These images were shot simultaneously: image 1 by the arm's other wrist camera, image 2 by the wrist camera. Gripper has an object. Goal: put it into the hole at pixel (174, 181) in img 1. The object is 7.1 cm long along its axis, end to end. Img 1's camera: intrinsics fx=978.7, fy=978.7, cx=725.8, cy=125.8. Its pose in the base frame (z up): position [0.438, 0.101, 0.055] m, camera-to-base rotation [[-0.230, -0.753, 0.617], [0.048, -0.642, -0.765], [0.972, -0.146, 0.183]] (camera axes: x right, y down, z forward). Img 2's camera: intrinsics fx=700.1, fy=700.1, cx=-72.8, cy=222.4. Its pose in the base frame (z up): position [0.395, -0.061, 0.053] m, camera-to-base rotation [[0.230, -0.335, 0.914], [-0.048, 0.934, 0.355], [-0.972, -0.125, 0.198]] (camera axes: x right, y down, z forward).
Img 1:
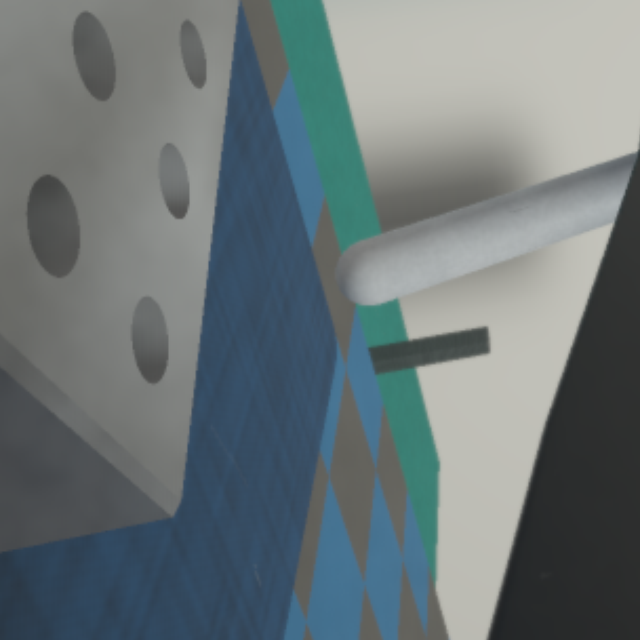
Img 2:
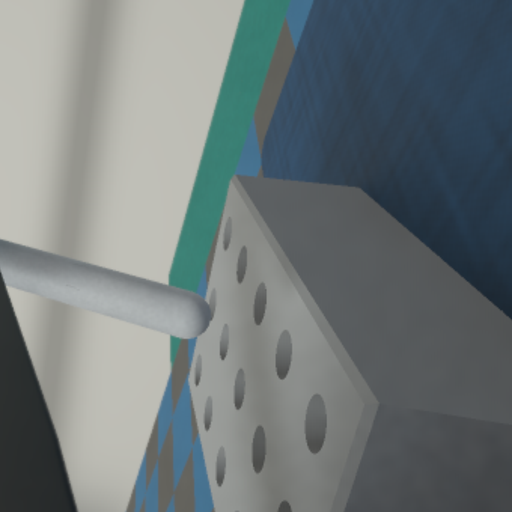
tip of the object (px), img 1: (337, 283)
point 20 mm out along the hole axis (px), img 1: (350, 155)
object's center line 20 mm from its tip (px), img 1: (496, 230)
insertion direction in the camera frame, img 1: [-0.97, 0.15, -0.18]
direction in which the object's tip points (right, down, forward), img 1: [-0.89, 0.29, -0.36]
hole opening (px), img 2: (283, 354)
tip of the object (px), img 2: (210, 321)
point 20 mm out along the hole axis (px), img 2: (170, 337)
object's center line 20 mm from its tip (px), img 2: (93, 288)
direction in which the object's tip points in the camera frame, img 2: [0.89, 0.25, -0.39]
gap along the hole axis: 16.2 mm
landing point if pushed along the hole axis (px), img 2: (313, 336)
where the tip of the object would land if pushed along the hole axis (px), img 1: (195, 307)
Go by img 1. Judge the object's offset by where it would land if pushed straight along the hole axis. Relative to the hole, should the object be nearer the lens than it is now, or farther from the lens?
Nearer
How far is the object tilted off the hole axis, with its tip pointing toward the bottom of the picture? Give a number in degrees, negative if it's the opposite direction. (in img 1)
9
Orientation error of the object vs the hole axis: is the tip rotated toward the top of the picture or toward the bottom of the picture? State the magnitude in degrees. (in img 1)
9 degrees down
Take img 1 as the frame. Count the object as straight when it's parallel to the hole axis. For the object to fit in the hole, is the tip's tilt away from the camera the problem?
No
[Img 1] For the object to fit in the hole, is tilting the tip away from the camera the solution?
Yes
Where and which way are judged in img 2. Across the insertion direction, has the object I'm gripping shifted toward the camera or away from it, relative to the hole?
It has shifted toward the camera.
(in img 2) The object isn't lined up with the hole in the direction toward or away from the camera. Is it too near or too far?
Too near
